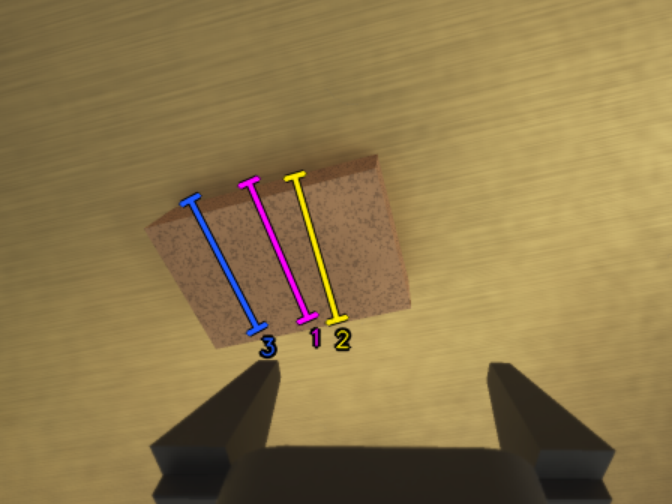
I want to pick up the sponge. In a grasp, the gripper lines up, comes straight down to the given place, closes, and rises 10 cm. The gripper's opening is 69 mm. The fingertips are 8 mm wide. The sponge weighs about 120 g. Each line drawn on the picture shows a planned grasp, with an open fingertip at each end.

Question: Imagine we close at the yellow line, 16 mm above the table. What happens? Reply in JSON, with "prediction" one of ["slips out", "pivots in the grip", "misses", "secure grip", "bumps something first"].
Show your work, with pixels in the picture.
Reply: Open fingertips: [294, 176] and [337, 319]
Way in: clear.
The fingers overlap it by 11 mm from their tips.
Width at the pads: 61 mm
Once gripped, the pads press on it head-on.
Weight: about 120 g
Center of mass: [291, 257], 13 mm horizontally from the middle of where it's gripped
The pads can hold that.
Answer: {"prediction": "secure grip"}
